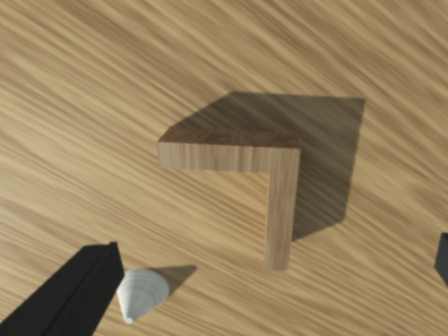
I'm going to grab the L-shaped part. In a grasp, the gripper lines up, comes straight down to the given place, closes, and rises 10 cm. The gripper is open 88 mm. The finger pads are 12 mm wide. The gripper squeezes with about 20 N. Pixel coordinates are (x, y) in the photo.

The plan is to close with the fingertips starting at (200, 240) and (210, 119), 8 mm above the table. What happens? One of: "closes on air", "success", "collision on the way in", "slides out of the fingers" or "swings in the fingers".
success
